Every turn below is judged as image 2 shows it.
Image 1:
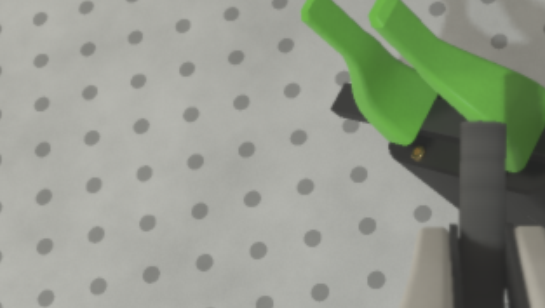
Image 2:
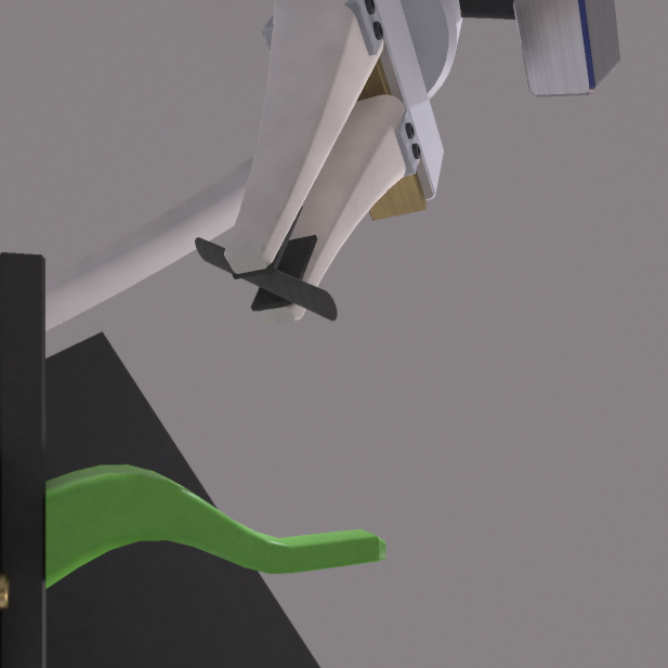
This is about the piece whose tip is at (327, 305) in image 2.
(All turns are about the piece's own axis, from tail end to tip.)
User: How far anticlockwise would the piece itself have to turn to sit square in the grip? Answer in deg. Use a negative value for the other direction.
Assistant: -0.1
